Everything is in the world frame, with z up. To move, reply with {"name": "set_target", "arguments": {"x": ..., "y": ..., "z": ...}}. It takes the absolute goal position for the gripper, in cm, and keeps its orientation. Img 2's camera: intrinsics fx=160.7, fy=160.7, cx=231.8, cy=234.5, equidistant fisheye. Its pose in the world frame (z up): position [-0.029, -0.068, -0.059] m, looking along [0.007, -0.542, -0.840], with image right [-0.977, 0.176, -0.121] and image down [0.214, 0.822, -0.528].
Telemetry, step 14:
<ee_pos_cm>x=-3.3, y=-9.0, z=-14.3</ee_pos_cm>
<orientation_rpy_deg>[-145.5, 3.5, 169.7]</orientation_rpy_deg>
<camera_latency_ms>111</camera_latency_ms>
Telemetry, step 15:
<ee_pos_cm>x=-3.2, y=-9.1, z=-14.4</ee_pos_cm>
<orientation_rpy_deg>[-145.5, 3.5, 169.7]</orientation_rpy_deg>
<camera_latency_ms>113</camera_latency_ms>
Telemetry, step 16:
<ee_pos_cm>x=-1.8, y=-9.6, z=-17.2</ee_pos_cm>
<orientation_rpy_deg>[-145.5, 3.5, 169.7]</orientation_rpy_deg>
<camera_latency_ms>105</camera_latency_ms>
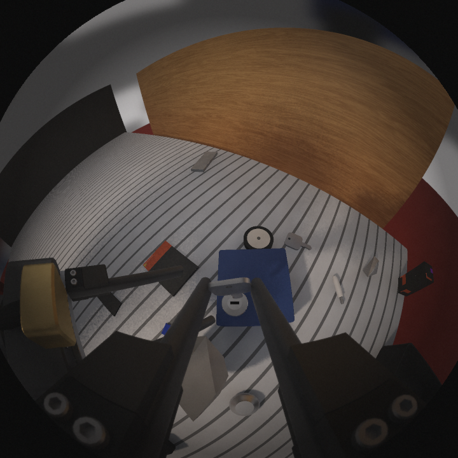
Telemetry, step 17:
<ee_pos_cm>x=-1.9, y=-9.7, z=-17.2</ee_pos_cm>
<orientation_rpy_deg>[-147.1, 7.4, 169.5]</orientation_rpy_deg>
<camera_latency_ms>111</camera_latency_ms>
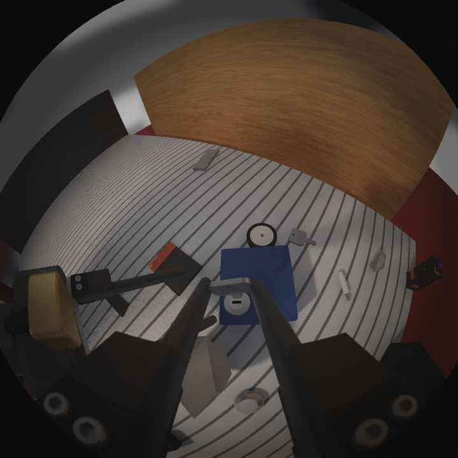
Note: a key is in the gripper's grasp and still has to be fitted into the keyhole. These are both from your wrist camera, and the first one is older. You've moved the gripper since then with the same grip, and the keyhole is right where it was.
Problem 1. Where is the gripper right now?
x=-1.9, y=-9.7, z=-17.2
